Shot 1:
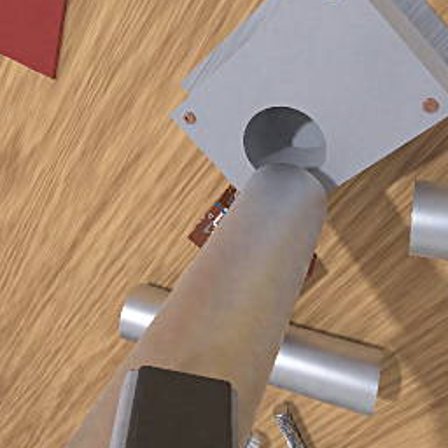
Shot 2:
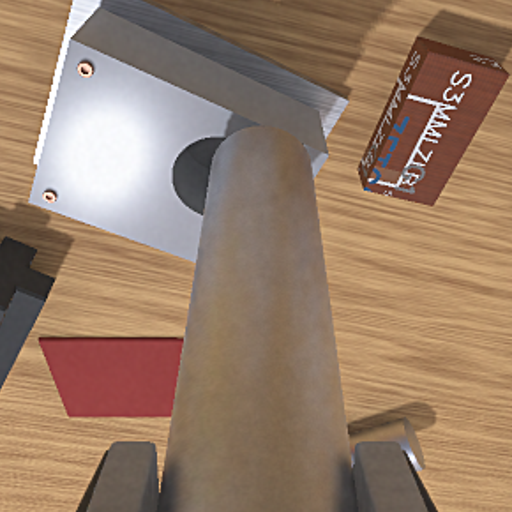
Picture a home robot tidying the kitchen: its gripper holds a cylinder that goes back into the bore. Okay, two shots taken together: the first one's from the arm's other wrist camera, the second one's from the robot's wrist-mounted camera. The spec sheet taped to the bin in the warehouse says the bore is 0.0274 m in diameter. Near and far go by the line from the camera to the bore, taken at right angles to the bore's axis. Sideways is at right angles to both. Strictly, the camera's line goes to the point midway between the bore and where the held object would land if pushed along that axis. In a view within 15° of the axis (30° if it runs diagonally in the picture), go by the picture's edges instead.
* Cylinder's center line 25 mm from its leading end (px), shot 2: [260, 229]
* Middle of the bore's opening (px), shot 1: [283, 146]
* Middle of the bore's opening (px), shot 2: [219, 179]
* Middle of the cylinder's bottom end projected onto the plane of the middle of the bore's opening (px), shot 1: [292, 186]
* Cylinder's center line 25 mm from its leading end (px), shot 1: [262, 246]
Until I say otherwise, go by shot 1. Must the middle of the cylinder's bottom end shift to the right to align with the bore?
No
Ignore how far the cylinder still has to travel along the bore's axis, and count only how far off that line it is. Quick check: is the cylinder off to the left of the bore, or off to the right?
It's off to the right.
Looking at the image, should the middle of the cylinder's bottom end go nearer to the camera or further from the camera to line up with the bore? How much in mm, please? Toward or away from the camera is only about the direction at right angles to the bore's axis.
Nearer, 11.7 mm
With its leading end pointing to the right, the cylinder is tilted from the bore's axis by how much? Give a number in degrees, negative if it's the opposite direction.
1
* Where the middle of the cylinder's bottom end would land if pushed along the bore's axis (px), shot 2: [261, 155]
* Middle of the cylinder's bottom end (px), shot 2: [261, 172]
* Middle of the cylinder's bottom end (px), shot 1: [285, 201]
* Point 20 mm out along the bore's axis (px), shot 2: [214, 219]
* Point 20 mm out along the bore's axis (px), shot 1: [266, 175]
